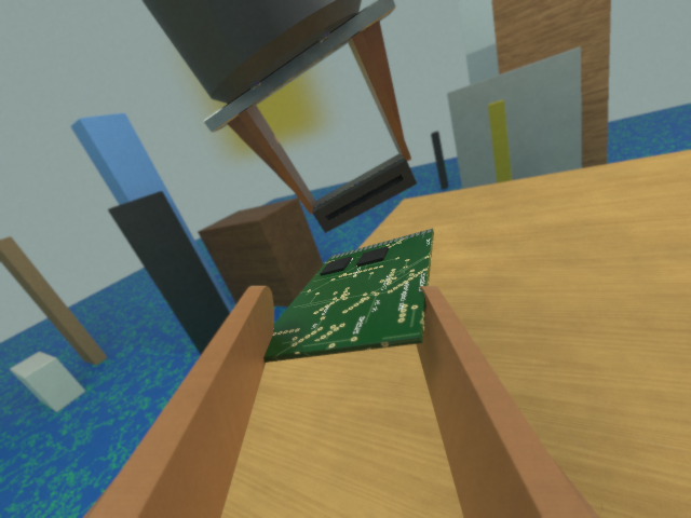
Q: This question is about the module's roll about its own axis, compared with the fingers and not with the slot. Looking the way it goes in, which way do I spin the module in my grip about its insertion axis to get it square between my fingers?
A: Clockwise
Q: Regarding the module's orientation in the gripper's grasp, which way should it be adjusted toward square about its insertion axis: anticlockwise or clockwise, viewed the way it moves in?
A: Clockwise
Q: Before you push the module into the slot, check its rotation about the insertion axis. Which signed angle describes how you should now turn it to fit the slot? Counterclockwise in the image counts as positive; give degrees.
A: +7°
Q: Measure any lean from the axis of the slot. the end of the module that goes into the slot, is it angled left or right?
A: right
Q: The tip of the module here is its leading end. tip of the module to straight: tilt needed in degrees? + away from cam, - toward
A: -6°
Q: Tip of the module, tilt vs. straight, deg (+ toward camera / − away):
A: -6°
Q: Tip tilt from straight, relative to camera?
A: 6° away from the camera.
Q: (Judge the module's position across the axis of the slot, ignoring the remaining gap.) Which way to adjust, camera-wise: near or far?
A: Near.
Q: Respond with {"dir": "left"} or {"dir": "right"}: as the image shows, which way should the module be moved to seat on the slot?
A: {"dir": "left"}
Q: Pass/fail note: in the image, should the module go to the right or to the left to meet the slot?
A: To the left
